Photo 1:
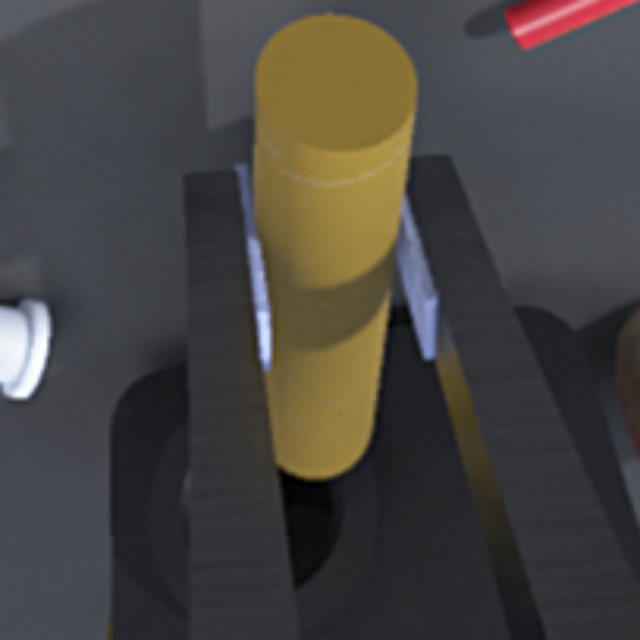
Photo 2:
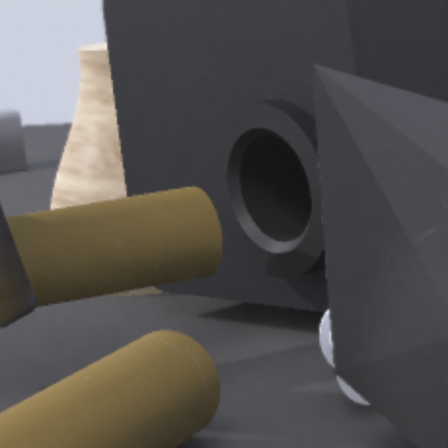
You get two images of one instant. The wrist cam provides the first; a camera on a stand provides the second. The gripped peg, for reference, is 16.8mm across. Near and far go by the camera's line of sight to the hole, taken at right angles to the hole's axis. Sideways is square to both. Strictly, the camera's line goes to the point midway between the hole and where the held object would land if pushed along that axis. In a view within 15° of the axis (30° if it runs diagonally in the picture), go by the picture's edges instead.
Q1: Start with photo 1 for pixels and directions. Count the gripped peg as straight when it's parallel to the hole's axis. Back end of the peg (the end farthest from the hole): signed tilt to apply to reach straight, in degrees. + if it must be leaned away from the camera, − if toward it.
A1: 4°

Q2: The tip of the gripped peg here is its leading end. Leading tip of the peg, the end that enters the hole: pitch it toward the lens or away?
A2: Toward the lens

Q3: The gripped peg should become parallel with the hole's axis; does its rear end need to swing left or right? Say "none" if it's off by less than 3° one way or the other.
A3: left

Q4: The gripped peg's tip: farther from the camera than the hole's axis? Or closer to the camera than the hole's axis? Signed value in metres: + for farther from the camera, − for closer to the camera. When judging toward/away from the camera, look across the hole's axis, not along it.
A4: 0.0033

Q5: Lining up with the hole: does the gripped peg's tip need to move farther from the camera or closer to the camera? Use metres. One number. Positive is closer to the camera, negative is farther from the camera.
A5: 0.0033
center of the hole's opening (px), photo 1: (261, 502)
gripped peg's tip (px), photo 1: (312, 412)
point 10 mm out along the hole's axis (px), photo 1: (247, 472)
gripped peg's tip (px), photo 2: (200, 231)
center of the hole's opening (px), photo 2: (268, 190)
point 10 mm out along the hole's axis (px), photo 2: (227, 199)
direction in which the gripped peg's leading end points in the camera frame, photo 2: [0.93, -0.07, 0.36]
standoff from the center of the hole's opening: 0.0096 m
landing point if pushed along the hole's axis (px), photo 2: (238, 222)
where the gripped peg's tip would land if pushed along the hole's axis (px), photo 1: (323, 442)
